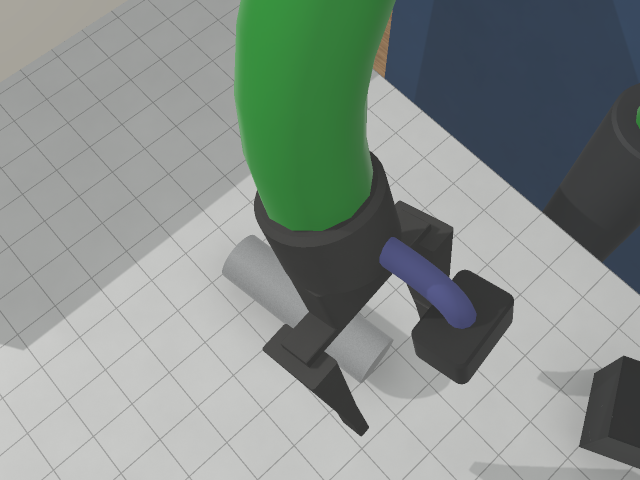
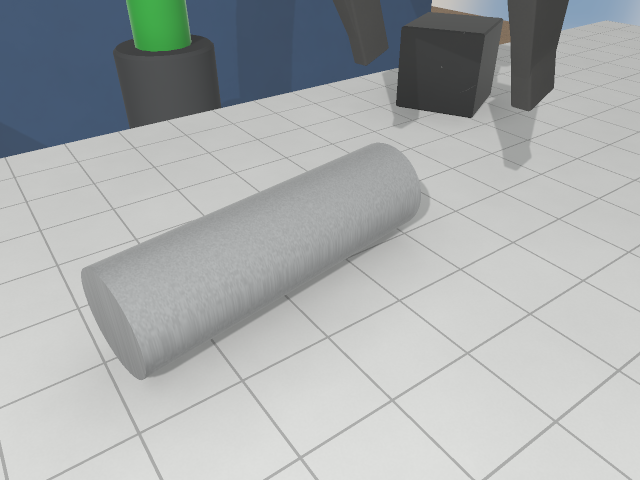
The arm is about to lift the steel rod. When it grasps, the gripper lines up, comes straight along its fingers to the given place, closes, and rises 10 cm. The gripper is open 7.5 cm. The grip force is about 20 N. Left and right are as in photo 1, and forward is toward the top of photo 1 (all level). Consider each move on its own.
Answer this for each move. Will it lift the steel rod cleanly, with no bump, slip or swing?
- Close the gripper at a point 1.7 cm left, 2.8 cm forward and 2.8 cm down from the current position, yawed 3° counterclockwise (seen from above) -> No
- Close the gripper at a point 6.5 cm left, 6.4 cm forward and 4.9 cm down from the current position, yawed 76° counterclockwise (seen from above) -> No
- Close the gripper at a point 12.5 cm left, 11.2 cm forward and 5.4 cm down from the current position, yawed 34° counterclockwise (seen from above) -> No
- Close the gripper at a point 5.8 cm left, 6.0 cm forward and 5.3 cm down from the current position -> Yes
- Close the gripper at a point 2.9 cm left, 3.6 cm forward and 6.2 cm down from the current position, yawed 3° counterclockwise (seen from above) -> No
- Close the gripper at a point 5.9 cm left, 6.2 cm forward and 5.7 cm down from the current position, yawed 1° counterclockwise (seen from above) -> Yes
